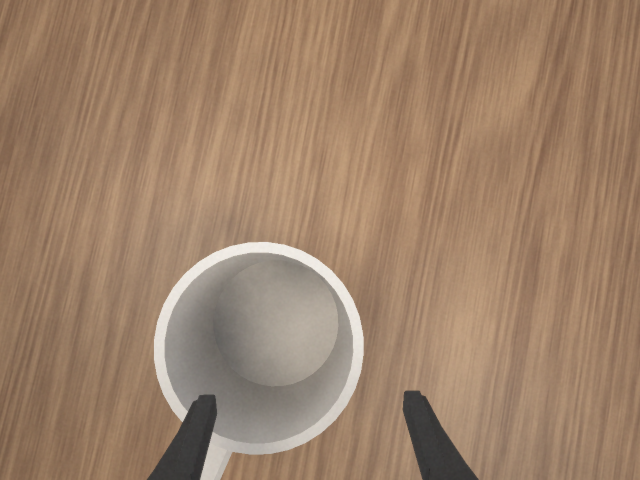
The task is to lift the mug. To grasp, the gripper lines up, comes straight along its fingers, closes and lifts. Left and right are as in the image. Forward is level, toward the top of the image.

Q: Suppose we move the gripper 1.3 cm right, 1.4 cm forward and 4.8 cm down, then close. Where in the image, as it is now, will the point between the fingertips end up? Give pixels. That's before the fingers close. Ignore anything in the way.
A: [341, 334]

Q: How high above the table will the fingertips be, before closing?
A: 4.8 cm

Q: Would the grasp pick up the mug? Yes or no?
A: Yes

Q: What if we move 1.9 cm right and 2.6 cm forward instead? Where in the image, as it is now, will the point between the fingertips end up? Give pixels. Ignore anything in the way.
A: [373, 315]

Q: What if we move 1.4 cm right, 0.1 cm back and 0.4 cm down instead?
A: [355, 400]

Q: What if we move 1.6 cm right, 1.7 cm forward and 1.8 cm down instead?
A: [357, 337]

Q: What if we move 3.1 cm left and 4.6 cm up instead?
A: [153, 468]
